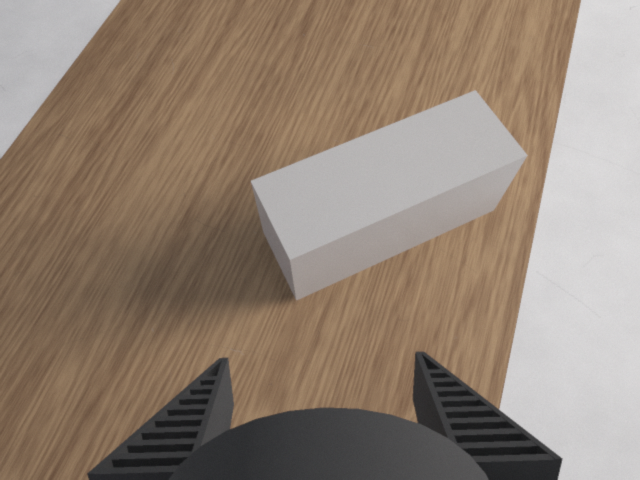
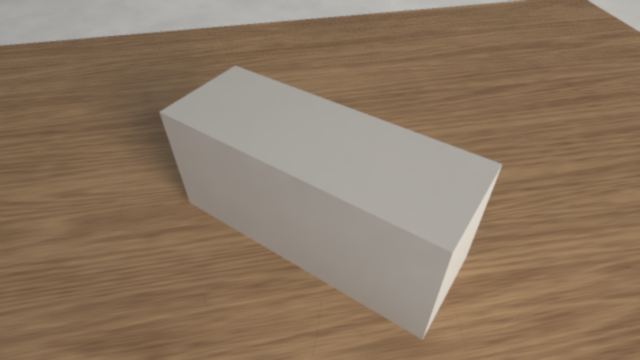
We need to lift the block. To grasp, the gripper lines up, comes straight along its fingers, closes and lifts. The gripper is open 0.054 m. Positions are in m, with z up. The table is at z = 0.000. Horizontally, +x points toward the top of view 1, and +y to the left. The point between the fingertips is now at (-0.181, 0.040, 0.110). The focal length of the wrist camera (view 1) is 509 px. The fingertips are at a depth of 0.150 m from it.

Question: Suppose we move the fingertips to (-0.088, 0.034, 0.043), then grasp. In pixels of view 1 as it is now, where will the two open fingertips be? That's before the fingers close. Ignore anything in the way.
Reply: (279, 214) and (389, 211)

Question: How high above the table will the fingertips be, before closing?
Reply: 0.043 m

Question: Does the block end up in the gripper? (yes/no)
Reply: no

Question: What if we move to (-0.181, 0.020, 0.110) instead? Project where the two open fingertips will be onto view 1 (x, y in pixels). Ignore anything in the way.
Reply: (297, 381) and (480, 375)

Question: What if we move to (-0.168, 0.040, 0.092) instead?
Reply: (242, 350) and (402, 345)

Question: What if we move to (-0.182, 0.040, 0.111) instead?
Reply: (230, 385) and (414, 379)

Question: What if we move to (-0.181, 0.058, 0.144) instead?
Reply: (131, 355) and (360, 348)

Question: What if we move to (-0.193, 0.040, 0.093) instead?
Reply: (237, 431) and (408, 425)

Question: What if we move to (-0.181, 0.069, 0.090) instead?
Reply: (154, 392) and (316, 387)

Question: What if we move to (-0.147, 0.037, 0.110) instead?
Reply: (247, 276) and (413, 271)
